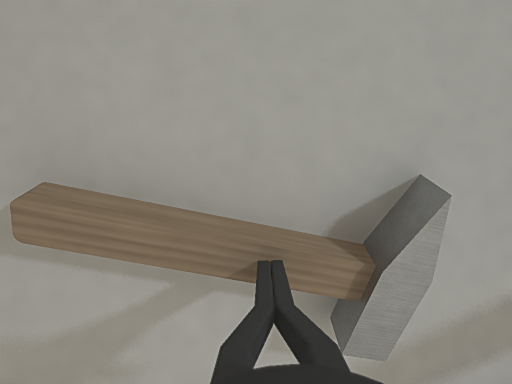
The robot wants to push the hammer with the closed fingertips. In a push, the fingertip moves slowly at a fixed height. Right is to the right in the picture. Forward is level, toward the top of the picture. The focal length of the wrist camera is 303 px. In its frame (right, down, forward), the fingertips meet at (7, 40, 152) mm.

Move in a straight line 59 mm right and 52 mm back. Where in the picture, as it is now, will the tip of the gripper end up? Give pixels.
(370, 342)

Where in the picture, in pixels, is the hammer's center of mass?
(365, 281)

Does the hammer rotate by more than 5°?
Yes
